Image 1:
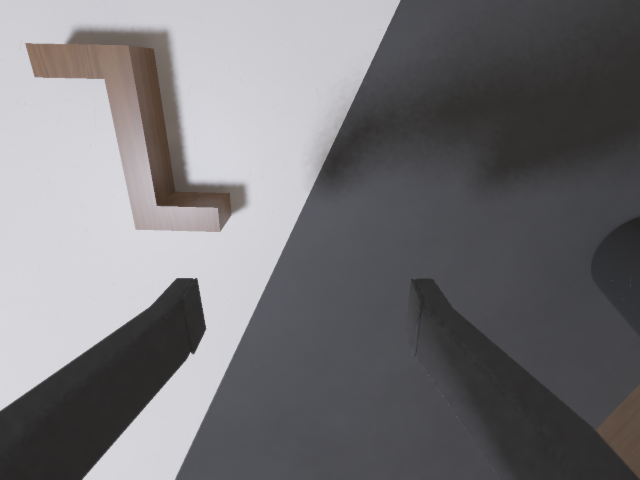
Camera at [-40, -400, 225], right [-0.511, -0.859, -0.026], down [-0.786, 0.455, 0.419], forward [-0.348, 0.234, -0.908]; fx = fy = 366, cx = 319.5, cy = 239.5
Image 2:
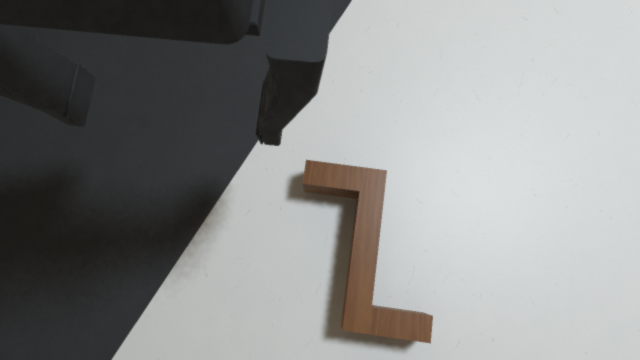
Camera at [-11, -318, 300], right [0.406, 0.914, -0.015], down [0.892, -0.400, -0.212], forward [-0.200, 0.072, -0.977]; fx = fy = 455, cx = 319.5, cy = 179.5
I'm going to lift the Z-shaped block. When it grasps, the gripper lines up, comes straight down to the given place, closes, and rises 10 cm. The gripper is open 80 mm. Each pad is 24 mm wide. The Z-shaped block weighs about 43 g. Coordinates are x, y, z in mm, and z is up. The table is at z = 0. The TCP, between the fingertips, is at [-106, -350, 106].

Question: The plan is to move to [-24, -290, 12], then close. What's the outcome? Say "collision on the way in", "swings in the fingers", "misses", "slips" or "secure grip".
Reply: secure grip

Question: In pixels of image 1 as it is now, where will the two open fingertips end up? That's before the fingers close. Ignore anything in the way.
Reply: [85, 151] and [221, 150]

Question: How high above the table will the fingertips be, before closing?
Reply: 12 mm
